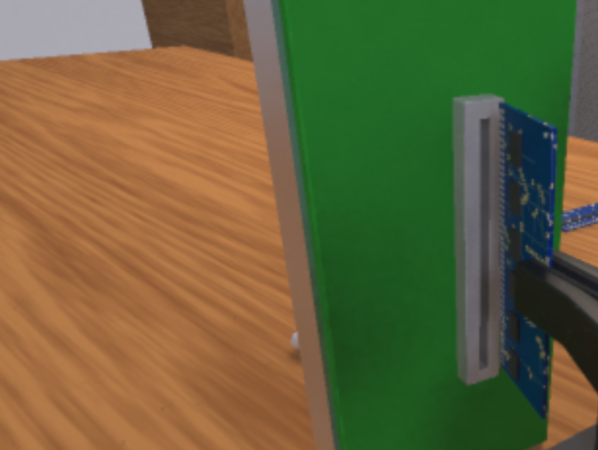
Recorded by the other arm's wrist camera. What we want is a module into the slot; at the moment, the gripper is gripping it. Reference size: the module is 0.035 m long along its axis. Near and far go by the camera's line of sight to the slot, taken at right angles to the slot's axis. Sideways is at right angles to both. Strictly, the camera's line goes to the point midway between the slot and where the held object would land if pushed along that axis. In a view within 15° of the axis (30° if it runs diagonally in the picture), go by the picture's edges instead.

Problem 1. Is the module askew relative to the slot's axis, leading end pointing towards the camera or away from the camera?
away
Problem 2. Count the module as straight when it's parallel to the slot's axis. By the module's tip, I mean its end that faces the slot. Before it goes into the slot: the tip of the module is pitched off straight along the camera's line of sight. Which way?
Away from the lens
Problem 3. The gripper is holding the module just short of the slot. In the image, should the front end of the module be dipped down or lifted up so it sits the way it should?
down
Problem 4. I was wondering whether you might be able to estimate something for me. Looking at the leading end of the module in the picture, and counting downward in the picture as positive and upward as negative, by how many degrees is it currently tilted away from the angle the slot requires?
-6°
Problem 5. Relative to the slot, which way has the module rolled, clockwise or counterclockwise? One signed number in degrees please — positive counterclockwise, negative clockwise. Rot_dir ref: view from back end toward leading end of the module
1
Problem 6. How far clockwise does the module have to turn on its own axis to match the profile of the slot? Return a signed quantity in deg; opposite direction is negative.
1
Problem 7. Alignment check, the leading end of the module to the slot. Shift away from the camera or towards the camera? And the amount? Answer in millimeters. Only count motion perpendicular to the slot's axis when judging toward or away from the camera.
away, 5.0 mm
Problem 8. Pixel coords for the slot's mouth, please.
(484, 256)
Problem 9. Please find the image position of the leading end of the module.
(502, 246)
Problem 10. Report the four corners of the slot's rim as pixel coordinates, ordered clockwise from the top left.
(480, 120), (490, 118), (487, 366), (479, 369)
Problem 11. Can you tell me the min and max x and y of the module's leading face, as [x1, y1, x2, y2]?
[498, 109, 504, 359]
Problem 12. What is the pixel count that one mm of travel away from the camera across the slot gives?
2.3
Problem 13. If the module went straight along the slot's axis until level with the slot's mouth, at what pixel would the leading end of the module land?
(483, 235)
